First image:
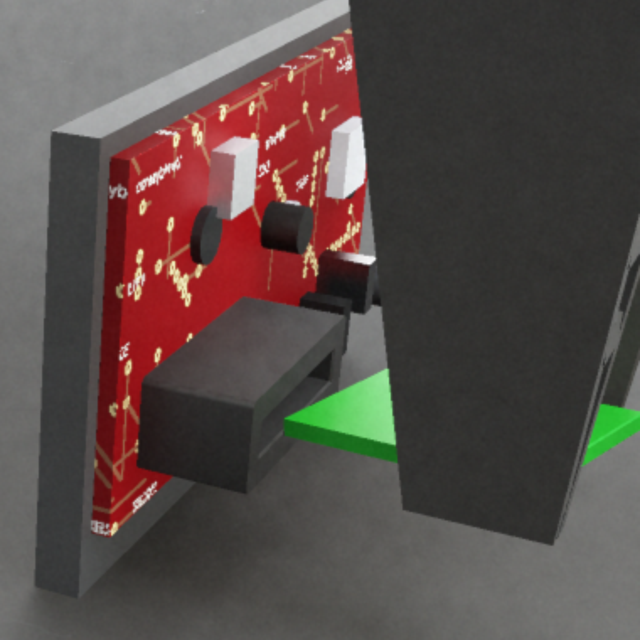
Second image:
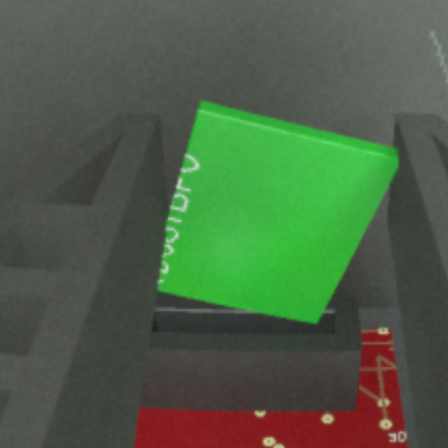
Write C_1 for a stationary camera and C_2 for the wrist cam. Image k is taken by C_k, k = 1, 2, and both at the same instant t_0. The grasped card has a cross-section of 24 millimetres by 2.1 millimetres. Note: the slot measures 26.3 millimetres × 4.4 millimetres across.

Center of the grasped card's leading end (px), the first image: (342, 397)
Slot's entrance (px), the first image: (298, 400)
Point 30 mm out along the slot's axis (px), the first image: (550, 455)
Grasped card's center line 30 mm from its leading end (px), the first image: (574, 449)
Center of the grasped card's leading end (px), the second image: (233, 302)
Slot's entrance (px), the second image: (242, 321)
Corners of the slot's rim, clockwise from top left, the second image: (154, 309), (333, 311), (334, 332), (150, 329)
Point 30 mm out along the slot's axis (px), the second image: (235, 148)
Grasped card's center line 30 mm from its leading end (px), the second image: (297, 143)
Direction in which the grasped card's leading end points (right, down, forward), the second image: [-0.28, 0.82, 0.49]
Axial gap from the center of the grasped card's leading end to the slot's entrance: 5 mm
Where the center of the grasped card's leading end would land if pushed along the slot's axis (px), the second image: (235, 327)
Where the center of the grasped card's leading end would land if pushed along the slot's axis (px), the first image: (302, 389)

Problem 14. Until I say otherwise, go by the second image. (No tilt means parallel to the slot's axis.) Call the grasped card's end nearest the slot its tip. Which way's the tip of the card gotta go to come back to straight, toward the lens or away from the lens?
Toward

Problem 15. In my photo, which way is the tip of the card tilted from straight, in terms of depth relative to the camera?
Away from the camera

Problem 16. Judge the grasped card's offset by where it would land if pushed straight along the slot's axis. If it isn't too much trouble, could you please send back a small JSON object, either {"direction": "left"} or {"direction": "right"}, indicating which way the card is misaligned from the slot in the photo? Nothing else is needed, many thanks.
{"direction": "left"}

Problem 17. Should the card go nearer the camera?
No

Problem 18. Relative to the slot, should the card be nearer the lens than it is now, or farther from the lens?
Farther

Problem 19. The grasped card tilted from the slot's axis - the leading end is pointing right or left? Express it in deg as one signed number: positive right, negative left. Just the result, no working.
-15.9
